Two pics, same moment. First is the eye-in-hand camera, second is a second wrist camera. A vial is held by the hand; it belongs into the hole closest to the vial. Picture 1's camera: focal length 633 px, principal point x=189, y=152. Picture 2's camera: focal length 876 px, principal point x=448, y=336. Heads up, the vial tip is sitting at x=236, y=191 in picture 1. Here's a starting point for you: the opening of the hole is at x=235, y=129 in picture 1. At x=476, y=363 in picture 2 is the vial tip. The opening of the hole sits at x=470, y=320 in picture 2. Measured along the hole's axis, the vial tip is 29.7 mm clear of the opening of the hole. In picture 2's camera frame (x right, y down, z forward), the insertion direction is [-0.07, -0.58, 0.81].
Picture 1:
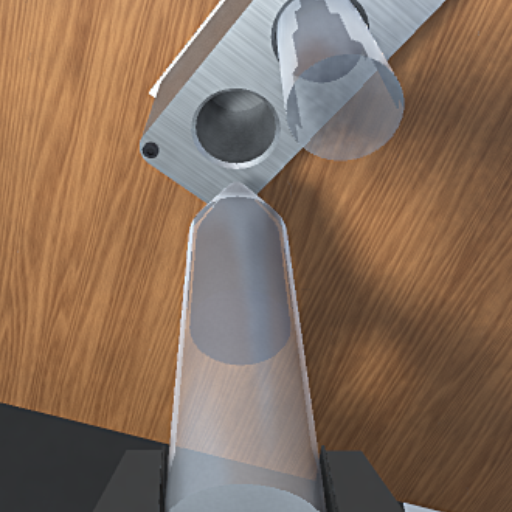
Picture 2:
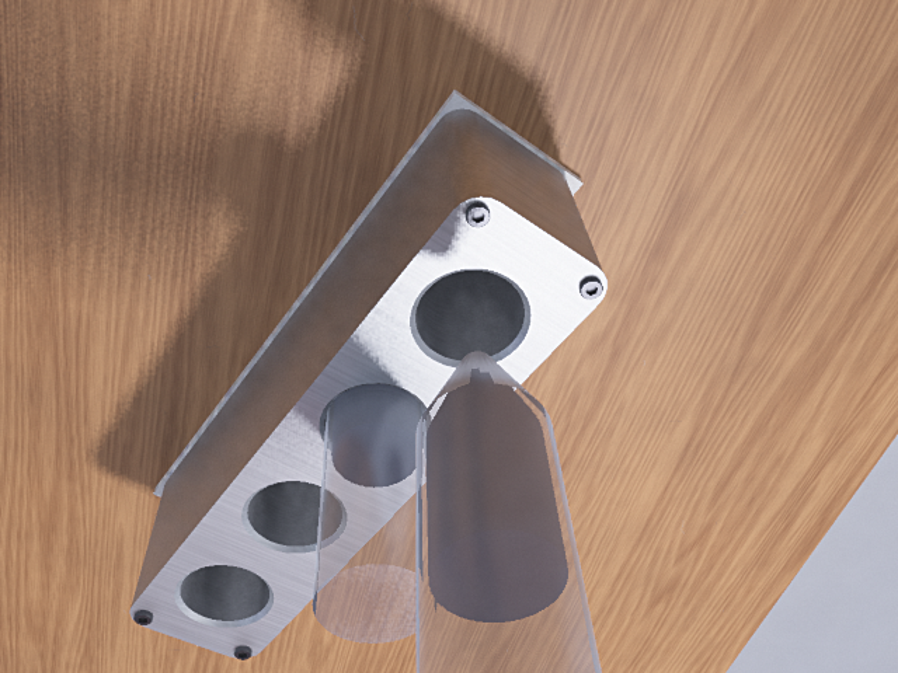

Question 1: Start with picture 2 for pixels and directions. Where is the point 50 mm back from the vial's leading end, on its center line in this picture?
x=493, y=524
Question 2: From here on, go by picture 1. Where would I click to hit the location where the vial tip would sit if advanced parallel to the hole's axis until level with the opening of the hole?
x=238, y=150
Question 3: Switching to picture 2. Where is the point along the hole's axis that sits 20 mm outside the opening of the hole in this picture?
x=477, y=366
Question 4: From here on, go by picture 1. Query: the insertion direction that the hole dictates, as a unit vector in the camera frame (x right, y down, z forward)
[0.08, -0.46, 0.88]
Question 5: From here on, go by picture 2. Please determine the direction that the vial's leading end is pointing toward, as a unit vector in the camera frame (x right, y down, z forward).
[-0.03, -0.57, 0.82]
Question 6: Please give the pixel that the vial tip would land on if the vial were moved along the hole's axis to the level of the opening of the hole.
x=466, y=294
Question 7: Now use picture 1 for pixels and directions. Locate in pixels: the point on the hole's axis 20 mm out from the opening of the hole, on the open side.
x=234, y=155
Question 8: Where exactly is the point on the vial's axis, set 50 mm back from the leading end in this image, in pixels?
x=239, y=293
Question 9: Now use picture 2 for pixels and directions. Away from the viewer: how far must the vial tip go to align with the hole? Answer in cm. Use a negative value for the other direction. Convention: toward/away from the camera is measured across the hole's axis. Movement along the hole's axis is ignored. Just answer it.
+0.8
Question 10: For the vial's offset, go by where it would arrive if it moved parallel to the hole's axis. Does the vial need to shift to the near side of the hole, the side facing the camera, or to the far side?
far
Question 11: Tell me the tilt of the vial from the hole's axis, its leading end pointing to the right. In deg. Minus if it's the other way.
+2
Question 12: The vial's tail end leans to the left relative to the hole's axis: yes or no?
Yes
